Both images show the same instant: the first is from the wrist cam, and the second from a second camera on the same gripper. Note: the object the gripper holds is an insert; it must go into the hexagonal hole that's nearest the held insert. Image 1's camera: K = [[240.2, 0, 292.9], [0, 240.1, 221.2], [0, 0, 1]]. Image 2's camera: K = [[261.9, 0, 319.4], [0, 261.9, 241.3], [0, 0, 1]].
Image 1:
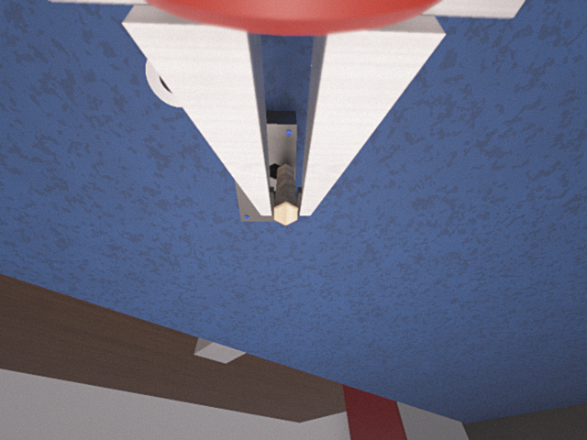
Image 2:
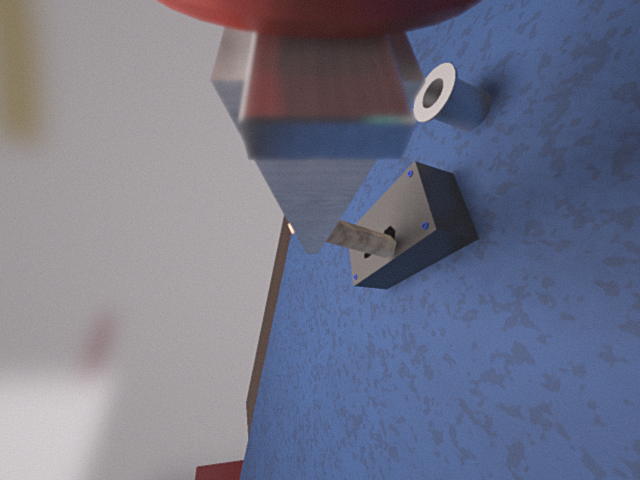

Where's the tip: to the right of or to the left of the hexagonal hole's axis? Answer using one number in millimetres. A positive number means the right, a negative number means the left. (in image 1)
8.6
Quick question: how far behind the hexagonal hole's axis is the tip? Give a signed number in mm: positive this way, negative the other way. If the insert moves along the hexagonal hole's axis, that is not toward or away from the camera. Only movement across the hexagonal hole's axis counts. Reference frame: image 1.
-1.0
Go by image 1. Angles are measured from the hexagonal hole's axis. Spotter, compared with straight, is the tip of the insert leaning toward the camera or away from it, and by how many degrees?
Away from the camera, 9.6°
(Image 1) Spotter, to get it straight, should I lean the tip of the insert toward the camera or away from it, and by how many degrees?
Toward the camera, 9.6°
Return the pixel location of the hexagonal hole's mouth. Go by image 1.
(274, 171)
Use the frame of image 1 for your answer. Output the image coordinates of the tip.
(285, 172)
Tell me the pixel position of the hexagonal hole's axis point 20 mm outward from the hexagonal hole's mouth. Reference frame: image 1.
(273, 185)
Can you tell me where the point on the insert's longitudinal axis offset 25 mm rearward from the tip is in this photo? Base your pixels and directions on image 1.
(285, 184)
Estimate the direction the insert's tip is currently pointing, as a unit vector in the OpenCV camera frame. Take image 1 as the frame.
[-0.03, -0.51, 0.86]
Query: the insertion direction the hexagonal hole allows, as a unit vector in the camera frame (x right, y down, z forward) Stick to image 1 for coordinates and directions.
[-0.02, -0.65, 0.76]
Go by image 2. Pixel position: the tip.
(388, 247)
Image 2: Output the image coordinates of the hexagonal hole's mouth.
(388, 236)
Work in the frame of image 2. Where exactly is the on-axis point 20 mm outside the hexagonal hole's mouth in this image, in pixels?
(362, 231)
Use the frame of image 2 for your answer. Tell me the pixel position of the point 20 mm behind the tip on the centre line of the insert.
(364, 240)
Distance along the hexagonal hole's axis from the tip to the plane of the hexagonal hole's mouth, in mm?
2.3 mm
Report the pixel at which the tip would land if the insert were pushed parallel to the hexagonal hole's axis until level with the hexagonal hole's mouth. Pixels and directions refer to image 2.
(391, 247)
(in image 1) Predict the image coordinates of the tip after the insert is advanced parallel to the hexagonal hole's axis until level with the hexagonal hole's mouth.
(285, 171)
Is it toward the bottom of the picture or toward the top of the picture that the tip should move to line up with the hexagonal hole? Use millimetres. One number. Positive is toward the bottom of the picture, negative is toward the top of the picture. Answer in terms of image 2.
-6.8
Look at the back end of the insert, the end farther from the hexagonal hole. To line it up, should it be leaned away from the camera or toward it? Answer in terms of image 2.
Away
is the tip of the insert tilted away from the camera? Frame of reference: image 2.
yes
